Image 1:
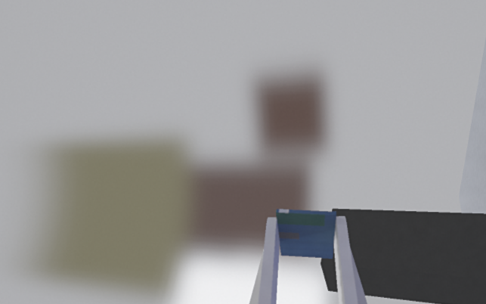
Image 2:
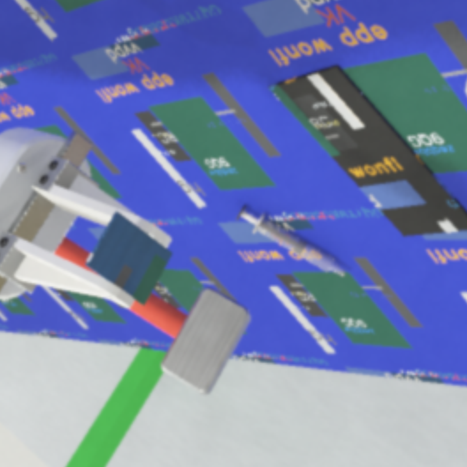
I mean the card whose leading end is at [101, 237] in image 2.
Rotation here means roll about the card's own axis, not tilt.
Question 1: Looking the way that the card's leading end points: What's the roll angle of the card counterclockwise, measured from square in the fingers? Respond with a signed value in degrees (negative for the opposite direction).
-4

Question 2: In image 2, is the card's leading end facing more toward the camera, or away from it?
toward

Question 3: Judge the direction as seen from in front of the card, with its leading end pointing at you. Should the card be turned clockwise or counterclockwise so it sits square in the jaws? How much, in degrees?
clockwise, 4°
